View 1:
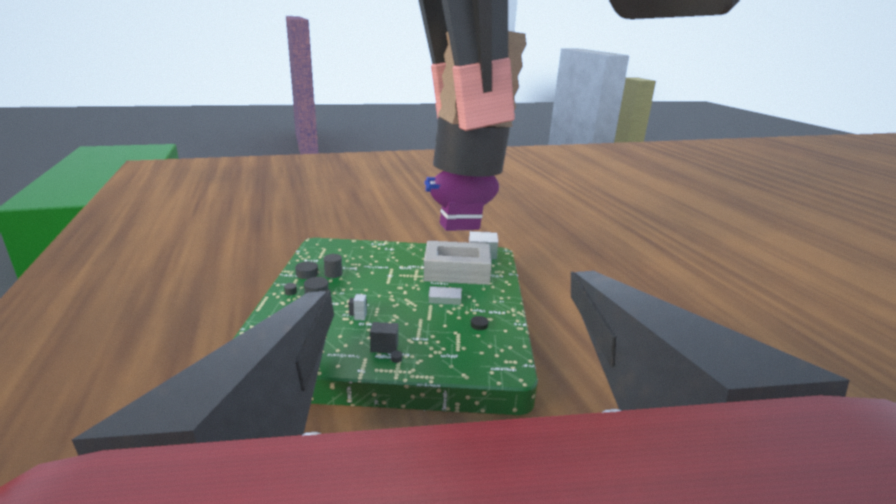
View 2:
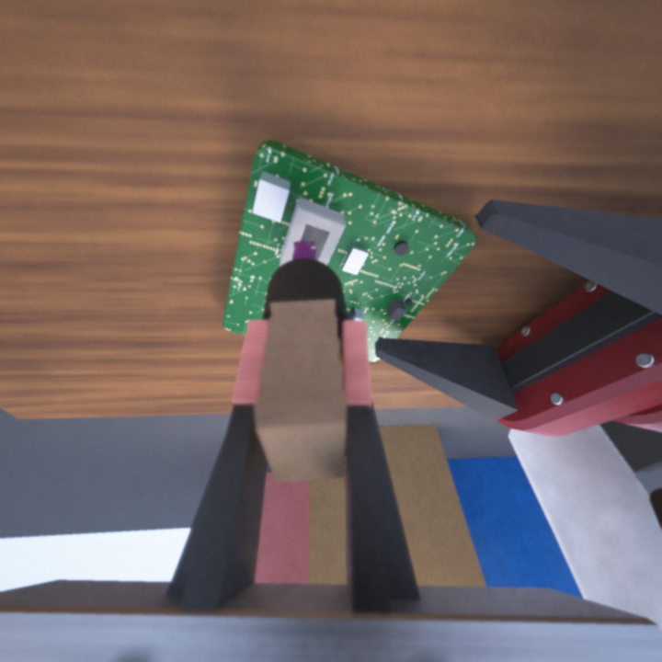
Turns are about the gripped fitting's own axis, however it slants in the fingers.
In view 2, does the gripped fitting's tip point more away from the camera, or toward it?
Away

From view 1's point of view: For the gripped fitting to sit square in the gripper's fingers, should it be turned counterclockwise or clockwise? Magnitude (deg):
Clockwise, 1°
